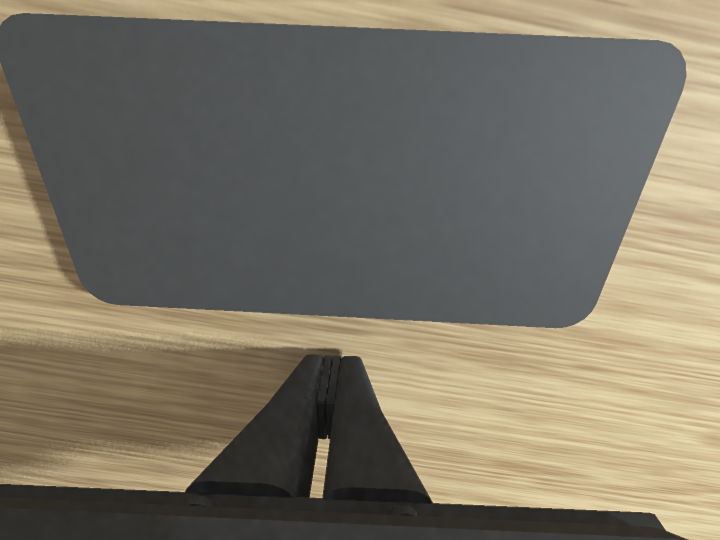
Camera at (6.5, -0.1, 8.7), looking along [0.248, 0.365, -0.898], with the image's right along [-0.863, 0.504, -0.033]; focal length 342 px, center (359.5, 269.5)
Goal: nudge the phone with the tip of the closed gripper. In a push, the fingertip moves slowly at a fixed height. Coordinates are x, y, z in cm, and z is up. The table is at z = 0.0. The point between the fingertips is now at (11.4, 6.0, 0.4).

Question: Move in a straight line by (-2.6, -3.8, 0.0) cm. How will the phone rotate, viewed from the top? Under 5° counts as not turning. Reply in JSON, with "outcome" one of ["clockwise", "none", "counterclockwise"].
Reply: {"outcome": "none"}

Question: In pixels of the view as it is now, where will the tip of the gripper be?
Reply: (340, 237)
